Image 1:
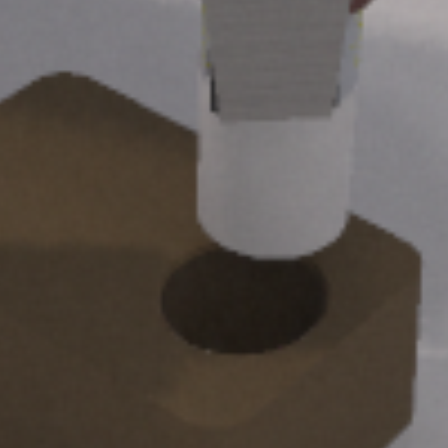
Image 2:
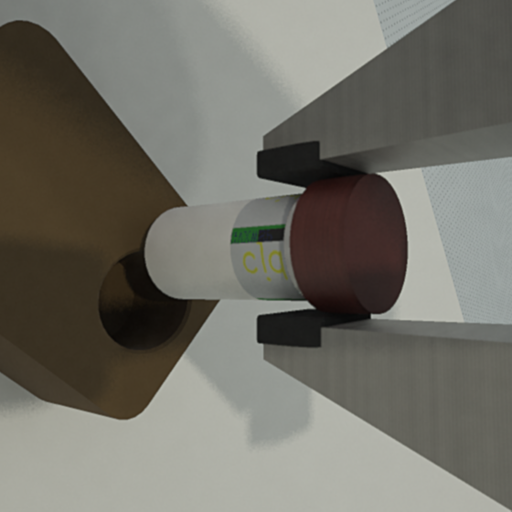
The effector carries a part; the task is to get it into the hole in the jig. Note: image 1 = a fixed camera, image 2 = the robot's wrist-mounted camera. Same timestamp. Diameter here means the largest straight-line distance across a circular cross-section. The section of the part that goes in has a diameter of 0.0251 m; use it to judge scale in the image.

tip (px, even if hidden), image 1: [272, 214]
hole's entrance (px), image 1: [242, 294]
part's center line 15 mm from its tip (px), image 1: [276, 144]
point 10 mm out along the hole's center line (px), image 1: [242, 248]
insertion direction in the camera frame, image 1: [-0.08, 0.79, 0.60]
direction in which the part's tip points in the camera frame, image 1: [-0.11, 0.80, 0.59]
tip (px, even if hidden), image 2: [182, 252]
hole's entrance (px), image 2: [149, 299]
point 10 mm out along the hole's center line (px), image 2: [173, 300]
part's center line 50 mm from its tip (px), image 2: [335, 245]
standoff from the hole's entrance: 6.4 mm
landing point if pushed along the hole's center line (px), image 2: [167, 253]
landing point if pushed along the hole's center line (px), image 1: [272, 243]
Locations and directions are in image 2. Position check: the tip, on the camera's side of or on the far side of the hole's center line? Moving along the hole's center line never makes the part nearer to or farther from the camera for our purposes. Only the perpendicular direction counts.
far side
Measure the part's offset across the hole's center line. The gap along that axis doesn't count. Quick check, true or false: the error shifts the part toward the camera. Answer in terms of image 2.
False
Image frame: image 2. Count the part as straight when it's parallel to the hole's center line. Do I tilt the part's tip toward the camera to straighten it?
No.
